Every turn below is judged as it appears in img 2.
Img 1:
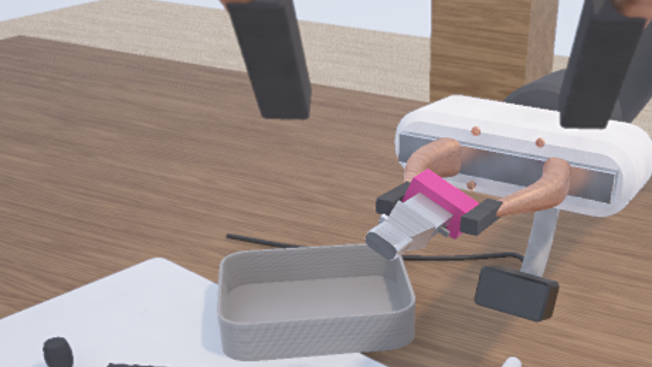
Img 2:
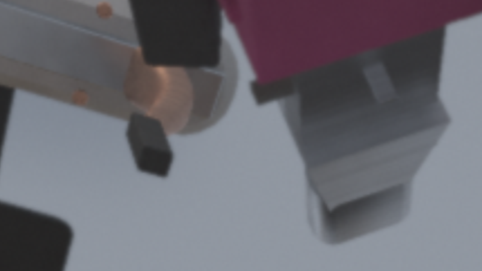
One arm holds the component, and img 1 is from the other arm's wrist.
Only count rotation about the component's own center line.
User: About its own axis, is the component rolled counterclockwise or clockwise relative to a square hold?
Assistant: Counterclockwise
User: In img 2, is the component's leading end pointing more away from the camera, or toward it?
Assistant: Away
